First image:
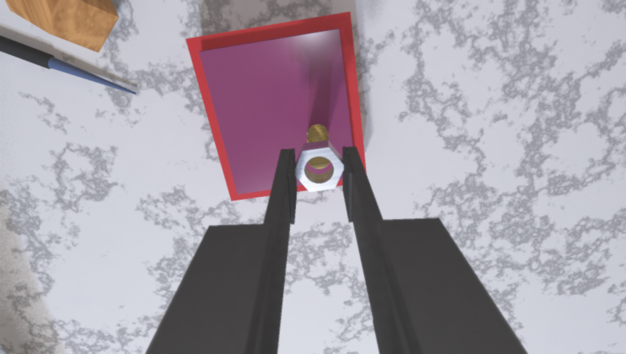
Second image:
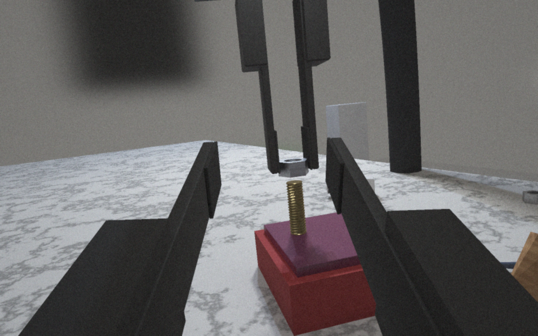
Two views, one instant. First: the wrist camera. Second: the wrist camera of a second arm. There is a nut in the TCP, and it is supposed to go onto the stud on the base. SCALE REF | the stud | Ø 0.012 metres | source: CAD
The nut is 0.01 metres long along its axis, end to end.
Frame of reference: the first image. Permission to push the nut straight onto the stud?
Yes. It's lined up and straight, so guide it straight on.
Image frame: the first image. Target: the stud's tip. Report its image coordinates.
(319, 157)
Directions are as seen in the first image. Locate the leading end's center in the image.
(318, 161)
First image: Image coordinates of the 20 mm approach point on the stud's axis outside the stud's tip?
(320, 175)
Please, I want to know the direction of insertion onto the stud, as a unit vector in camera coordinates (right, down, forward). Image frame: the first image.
[-0.01, -0.40, 0.92]
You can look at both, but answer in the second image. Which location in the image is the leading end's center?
(293, 174)
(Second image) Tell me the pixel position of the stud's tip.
(294, 181)
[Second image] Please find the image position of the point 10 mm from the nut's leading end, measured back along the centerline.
(292, 160)
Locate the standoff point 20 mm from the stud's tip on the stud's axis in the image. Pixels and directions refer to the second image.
(291, 153)
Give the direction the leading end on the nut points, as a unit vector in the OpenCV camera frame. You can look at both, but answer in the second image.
[0.09, 0.98, 0.16]
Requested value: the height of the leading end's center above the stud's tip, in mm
5.2
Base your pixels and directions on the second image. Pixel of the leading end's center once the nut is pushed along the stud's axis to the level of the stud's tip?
(294, 181)
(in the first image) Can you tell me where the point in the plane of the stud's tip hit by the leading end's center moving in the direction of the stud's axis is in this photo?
(318, 157)
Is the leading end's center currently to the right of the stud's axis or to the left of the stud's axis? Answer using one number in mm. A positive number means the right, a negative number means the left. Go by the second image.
0.3
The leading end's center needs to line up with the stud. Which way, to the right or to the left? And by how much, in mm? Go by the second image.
0.3 mm left
